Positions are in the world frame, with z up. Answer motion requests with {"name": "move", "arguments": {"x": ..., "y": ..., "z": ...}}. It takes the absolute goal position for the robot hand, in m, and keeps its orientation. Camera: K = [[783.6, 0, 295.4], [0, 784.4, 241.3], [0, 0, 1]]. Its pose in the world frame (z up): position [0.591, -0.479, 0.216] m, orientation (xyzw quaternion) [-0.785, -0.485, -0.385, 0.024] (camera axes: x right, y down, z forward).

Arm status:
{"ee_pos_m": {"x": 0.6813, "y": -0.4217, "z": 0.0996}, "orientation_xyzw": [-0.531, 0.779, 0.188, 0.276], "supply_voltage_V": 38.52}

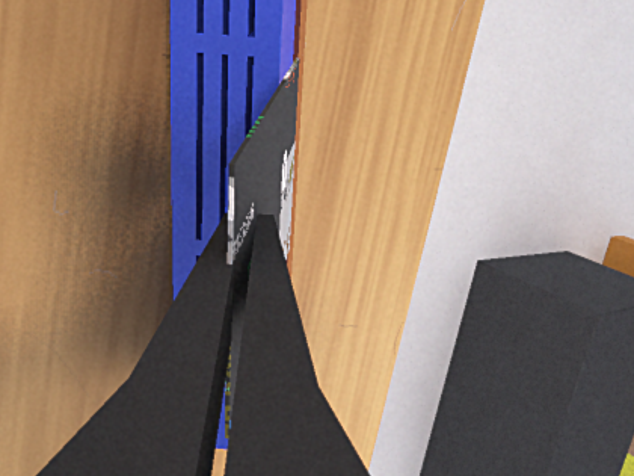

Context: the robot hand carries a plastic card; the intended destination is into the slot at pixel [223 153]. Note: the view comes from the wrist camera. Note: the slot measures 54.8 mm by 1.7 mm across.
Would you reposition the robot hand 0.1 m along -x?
{"name": "move", "arguments": {"x": 0.5813, "y": -0.4217, "z": 0.0996}}
